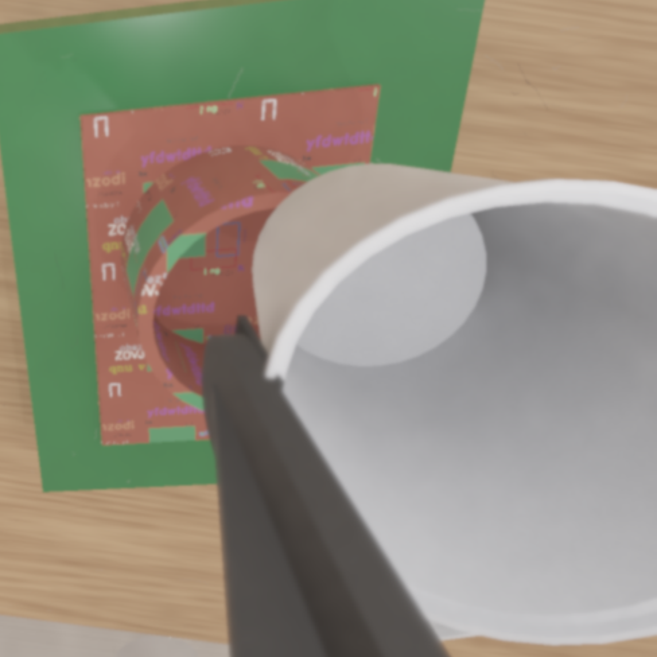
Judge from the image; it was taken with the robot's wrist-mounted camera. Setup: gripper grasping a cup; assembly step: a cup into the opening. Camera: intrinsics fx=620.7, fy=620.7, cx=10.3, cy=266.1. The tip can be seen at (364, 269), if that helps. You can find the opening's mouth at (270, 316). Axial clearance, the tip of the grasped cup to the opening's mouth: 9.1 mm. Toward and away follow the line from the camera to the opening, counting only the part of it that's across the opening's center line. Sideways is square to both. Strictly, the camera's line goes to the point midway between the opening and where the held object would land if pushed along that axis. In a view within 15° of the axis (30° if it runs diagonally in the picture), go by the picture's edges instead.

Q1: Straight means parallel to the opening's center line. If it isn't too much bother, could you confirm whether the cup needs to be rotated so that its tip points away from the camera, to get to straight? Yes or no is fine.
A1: No

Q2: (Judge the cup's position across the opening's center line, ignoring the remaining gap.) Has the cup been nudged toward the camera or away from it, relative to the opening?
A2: Toward it
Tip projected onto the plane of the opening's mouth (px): (348, 254)
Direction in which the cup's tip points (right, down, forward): [0.30, -0.22, 0.93]
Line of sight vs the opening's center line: 36 degrees

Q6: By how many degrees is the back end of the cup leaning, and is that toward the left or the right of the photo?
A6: 2°, toward the left.
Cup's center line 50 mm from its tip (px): (431, 334)
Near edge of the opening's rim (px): (201, 236)
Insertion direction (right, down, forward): [0.05, -0.44, 0.90]
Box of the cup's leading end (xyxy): [253, 164, 489, 368]
